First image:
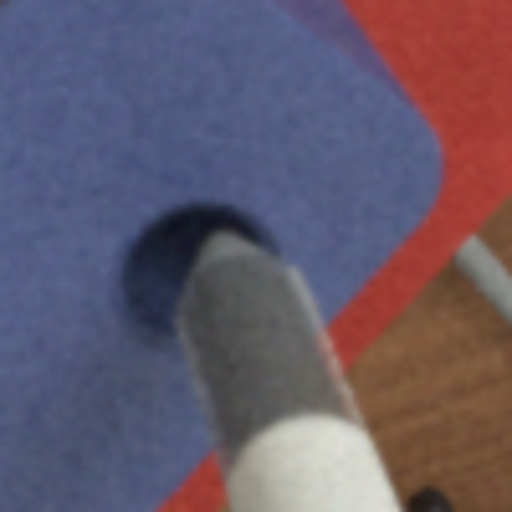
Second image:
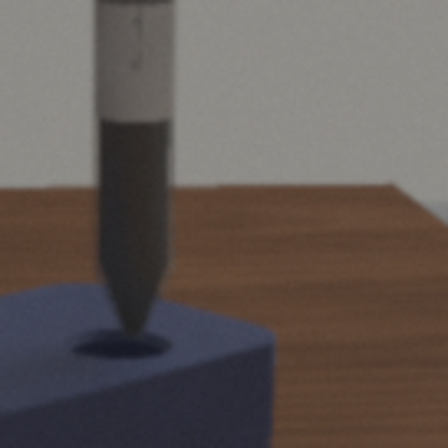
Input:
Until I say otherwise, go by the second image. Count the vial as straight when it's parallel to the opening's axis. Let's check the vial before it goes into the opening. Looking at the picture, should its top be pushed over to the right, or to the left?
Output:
Right
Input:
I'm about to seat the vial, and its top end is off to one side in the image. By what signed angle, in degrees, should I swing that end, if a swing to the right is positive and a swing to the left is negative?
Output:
2°
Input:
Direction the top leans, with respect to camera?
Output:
Toward the camera.
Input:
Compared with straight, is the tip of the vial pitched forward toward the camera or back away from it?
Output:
The tip is pitched back away from the camera.
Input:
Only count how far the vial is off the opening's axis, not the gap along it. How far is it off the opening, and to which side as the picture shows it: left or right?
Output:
2 mm to the right
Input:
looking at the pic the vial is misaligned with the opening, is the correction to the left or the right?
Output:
to the left
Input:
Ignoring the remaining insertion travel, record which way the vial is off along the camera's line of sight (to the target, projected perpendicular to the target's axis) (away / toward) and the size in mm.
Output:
Away, 3 mm
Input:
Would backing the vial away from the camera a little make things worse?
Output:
Yes
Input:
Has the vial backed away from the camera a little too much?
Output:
Yes
